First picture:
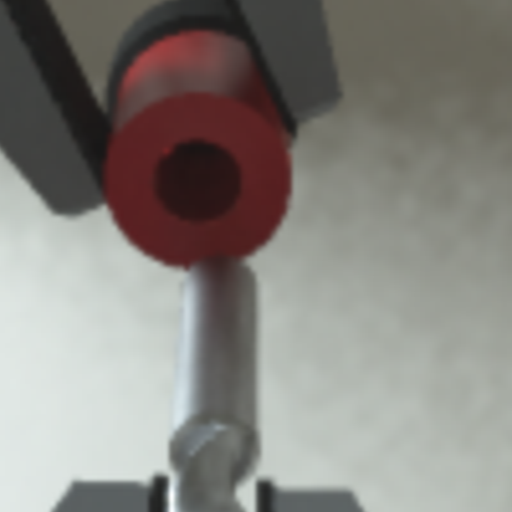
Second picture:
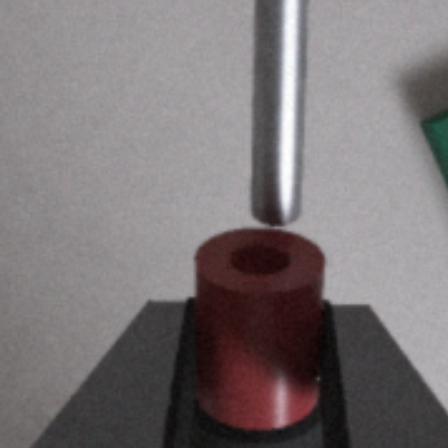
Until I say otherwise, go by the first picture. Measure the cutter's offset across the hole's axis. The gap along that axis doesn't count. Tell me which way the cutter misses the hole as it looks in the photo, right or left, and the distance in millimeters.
Right, 2.6 millimeters

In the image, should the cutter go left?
Yes

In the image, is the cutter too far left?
No

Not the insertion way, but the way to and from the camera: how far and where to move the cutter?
10.6 mm closer to the camera

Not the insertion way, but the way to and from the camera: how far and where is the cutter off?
10.6 mm too far from the camera

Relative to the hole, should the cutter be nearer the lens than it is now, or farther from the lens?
Nearer
